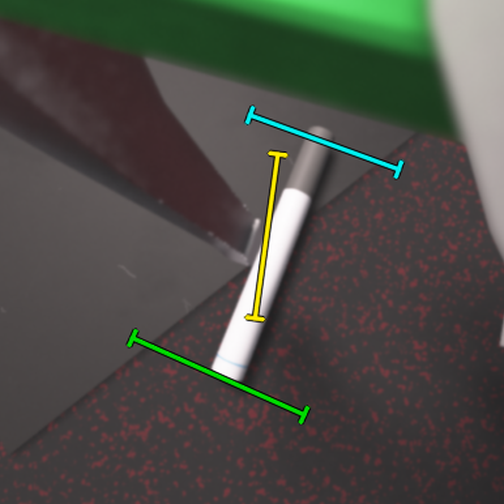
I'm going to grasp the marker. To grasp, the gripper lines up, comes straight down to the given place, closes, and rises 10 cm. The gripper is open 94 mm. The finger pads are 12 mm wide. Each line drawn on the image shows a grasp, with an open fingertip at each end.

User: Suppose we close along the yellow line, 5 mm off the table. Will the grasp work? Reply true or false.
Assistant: false
